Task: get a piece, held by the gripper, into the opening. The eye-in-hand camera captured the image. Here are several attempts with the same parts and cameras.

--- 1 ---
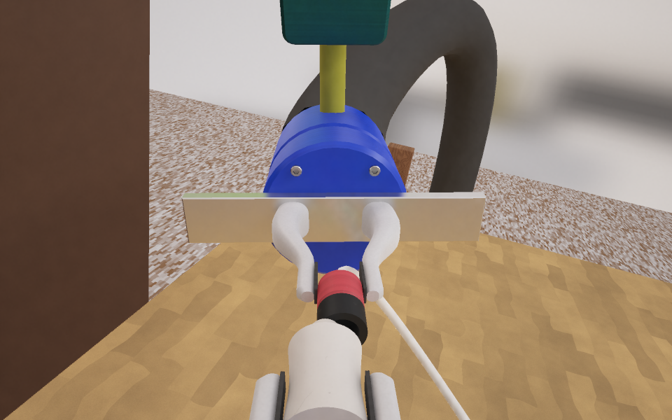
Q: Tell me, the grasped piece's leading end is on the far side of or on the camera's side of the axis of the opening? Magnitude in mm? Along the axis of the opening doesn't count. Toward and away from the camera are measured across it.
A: camera's side, 1.5 mm
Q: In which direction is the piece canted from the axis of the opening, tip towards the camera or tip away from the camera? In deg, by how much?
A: 0°
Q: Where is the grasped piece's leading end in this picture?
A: (325, 330)
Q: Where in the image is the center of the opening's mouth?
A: (342, 333)
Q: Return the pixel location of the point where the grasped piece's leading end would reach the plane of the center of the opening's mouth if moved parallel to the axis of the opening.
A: (325, 330)
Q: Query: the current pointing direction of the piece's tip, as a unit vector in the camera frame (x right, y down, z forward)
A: [-0.02, -0.43, 0.90]

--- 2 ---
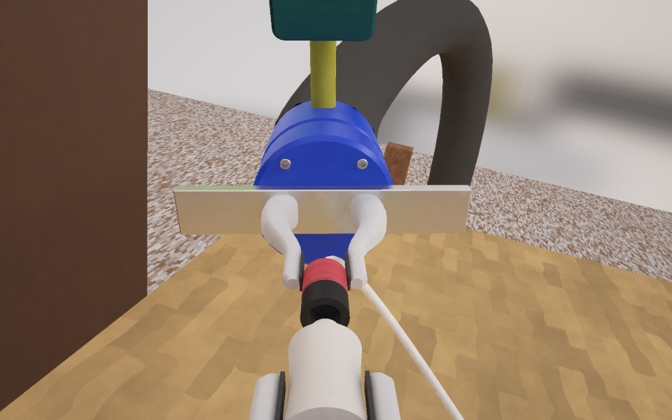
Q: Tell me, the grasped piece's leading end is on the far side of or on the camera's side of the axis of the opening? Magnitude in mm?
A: 0.0 mm
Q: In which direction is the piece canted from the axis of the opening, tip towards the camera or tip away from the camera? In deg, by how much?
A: 0°
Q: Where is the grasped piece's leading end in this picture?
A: (325, 330)
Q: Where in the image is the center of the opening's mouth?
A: (325, 318)
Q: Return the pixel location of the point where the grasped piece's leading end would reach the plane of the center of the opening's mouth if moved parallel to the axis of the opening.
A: (325, 318)
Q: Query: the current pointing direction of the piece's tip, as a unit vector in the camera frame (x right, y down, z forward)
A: [-0.02, -0.43, 0.90]

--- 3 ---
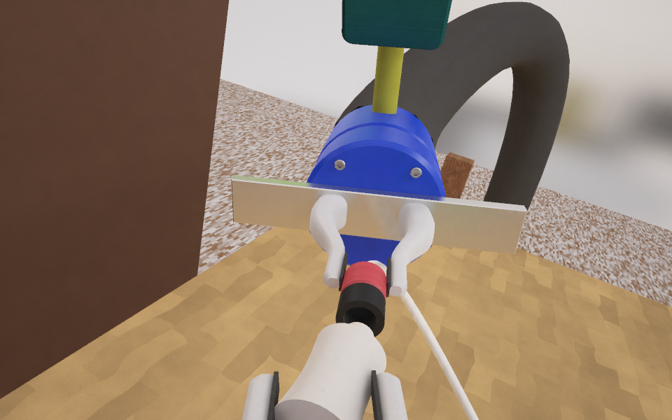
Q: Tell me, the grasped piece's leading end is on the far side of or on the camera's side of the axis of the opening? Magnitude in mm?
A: camera's side, 1.3 mm
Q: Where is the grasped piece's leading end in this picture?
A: (359, 334)
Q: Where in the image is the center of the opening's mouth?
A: (359, 320)
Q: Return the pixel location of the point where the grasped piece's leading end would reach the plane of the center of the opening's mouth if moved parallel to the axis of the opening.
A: (361, 317)
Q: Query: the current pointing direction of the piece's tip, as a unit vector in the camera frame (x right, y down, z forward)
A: [0.35, -0.39, 0.85]

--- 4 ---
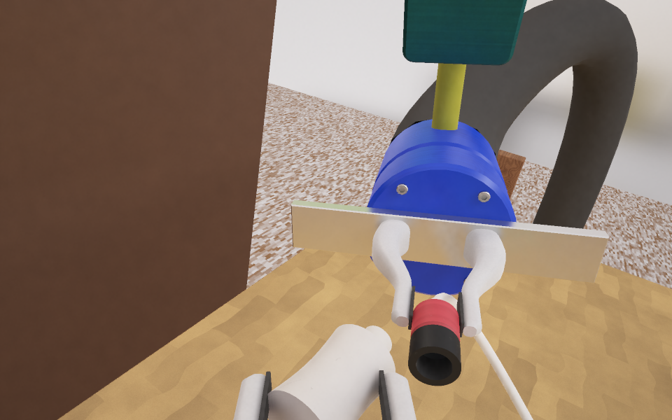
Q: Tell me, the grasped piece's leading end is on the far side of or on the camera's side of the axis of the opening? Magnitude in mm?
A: camera's side, 9.1 mm
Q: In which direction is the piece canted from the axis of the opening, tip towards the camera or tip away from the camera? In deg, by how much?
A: towards, 1°
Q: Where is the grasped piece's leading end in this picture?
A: (378, 338)
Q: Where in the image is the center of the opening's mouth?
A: (434, 366)
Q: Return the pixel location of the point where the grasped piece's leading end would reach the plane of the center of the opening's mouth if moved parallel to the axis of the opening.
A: (379, 333)
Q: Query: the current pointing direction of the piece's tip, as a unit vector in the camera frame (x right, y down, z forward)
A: [0.59, -0.36, 0.73]

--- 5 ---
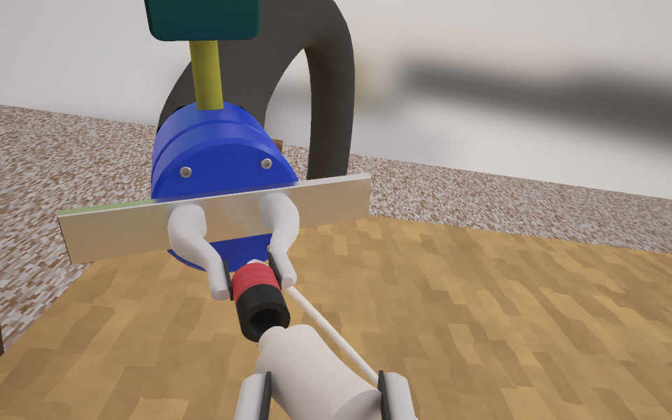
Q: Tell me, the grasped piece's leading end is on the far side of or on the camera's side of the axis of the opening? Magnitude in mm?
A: camera's side, 1.4 mm
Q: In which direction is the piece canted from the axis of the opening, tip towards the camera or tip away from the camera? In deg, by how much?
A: towards, 4°
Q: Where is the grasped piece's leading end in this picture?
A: (271, 339)
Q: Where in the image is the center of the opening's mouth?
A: (265, 322)
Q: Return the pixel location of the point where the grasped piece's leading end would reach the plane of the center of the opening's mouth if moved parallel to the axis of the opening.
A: (265, 318)
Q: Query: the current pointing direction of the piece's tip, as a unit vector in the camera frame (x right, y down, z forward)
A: [-0.62, -0.36, 0.70]

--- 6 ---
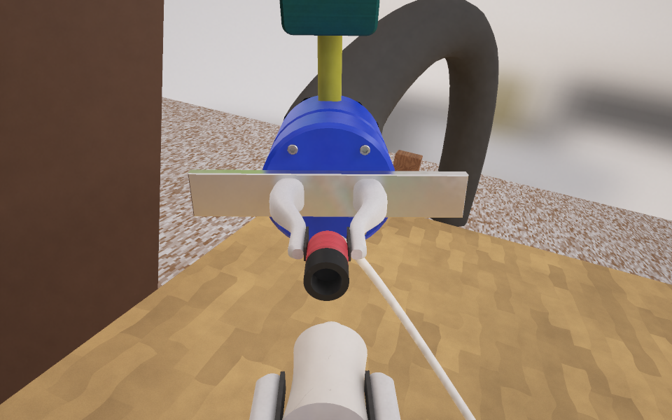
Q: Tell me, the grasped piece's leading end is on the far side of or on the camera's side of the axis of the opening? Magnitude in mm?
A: far side, 4.9 mm
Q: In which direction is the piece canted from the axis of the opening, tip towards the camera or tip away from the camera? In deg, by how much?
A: away, 2°
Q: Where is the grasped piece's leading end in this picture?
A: (331, 333)
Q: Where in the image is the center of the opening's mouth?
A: (326, 282)
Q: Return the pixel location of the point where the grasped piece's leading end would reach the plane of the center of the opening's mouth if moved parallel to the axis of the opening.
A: (332, 294)
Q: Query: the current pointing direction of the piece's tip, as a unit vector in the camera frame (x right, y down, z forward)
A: [0.04, -0.38, 0.92]

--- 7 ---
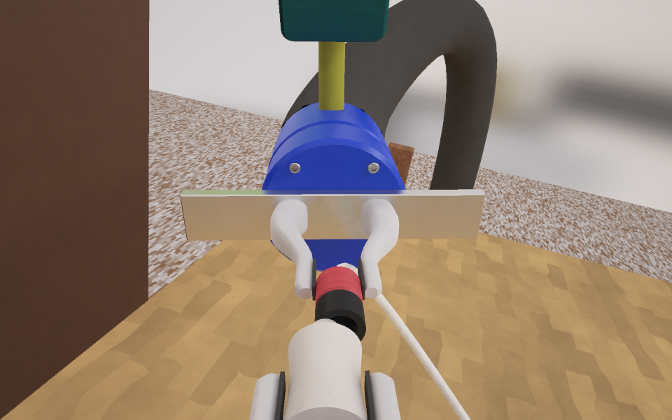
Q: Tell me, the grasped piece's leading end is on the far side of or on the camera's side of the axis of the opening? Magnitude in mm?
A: camera's side, 0.1 mm
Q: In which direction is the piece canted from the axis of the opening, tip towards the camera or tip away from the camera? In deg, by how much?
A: 0°
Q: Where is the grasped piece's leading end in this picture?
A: (325, 330)
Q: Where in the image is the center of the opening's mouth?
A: (340, 329)
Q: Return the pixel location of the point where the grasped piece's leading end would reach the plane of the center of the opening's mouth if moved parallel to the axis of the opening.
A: (325, 330)
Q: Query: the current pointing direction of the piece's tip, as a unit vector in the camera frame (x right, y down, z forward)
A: [-0.02, -0.43, 0.90]

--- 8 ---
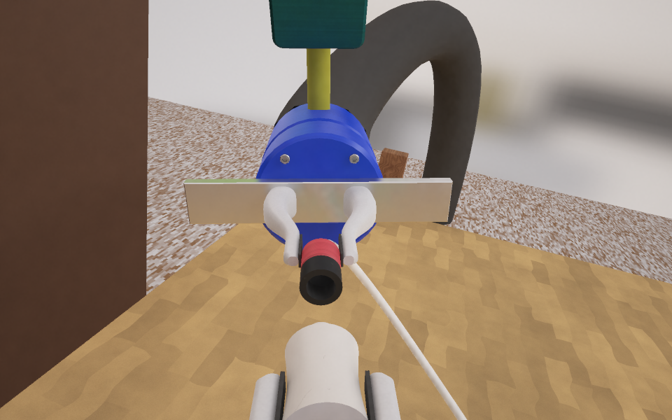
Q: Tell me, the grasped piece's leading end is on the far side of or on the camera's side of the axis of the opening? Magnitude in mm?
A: camera's side, 2.1 mm
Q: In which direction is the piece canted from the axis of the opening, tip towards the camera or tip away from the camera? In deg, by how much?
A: away, 2°
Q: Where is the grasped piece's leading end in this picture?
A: (321, 334)
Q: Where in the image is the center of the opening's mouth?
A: (320, 287)
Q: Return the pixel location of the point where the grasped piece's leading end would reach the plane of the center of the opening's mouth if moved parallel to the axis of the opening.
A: (320, 282)
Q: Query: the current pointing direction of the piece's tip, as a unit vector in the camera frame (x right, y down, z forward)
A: [-0.06, -0.38, 0.92]
